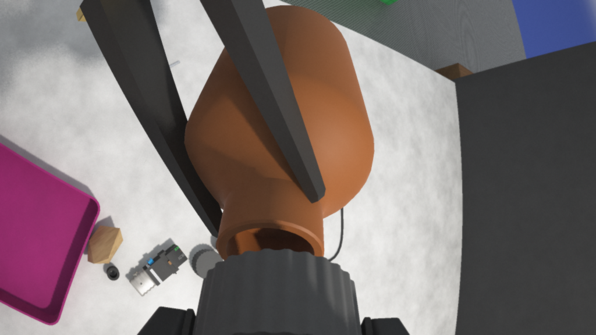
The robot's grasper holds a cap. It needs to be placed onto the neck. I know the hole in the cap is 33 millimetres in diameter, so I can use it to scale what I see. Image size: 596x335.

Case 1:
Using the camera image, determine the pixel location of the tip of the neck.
(269, 254)

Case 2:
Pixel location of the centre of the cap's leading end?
(278, 296)

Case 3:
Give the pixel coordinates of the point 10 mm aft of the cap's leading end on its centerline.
(277, 331)

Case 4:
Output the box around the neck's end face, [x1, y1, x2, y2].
[218, 222, 321, 278]

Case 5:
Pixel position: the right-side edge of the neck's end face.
(321, 257)

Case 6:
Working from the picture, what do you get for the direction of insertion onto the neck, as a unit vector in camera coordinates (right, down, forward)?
[0.01, -0.68, 0.73]

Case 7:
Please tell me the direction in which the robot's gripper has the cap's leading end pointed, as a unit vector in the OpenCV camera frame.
[-0.01, -0.59, 0.81]

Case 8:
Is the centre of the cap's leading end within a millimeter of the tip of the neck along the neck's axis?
no

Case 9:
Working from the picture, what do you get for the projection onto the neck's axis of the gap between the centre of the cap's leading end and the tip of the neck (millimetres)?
18

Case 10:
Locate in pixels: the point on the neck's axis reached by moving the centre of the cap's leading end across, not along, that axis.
(265, 307)

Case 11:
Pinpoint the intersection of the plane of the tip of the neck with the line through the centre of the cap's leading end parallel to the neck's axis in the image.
(281, 240)

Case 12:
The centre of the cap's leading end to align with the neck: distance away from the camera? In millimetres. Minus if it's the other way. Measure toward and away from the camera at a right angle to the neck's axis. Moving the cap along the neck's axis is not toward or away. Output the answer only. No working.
8

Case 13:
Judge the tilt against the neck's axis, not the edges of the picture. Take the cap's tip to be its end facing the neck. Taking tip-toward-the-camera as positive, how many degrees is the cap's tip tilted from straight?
-7 degrees

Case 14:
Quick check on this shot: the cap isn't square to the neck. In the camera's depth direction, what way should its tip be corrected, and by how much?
Toward the camera, 7°
